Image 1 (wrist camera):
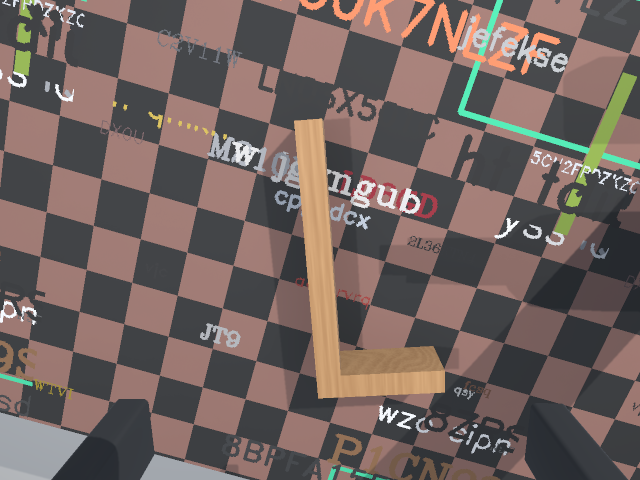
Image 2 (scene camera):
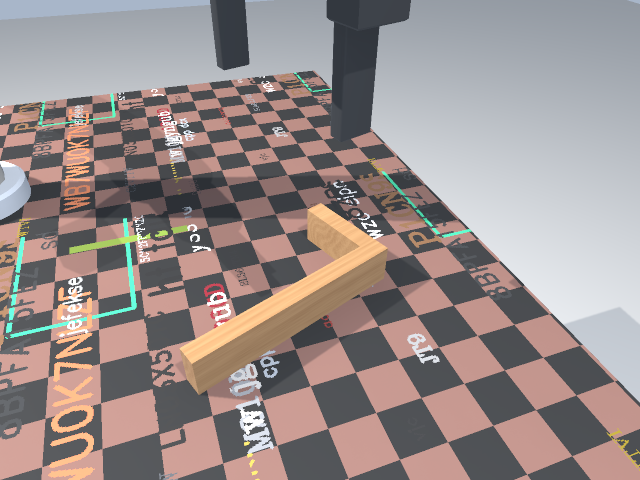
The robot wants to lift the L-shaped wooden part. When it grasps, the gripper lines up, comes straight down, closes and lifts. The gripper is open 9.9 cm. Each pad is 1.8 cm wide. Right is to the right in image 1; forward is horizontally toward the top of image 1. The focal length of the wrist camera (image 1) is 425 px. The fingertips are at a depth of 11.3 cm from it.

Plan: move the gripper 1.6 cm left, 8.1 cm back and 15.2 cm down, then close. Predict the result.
A finger hits the L-shaped wooden part on the way in.
